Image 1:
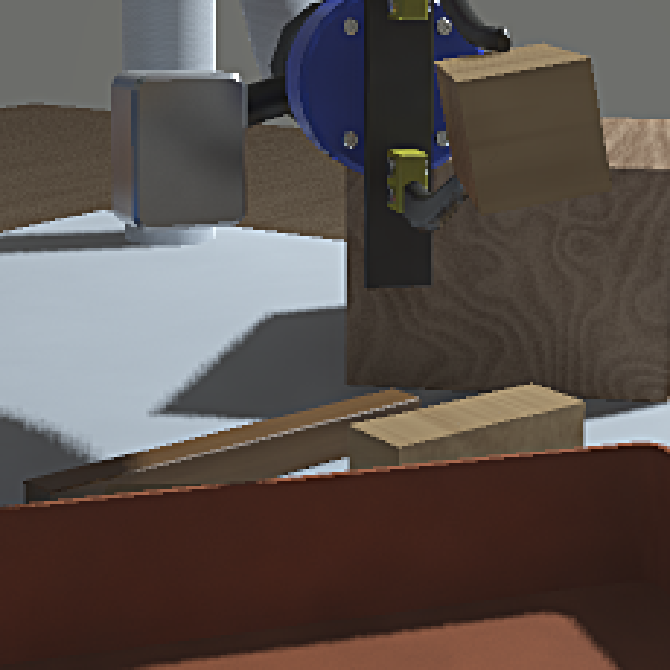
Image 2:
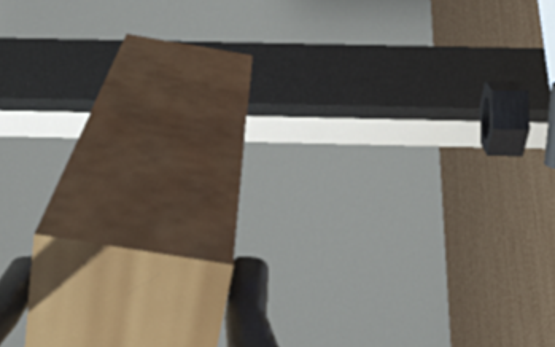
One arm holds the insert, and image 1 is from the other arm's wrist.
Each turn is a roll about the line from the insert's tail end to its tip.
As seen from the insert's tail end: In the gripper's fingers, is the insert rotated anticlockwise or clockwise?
Clockwise
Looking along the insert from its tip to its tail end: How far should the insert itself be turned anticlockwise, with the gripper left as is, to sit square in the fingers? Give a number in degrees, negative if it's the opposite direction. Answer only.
-10.4
